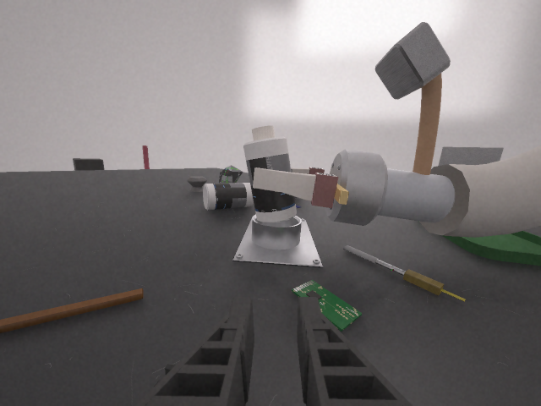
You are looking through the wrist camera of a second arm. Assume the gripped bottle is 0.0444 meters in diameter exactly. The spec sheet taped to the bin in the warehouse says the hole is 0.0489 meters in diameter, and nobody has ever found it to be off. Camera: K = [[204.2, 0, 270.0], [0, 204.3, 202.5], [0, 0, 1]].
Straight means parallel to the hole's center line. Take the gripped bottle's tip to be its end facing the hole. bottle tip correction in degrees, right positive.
-12
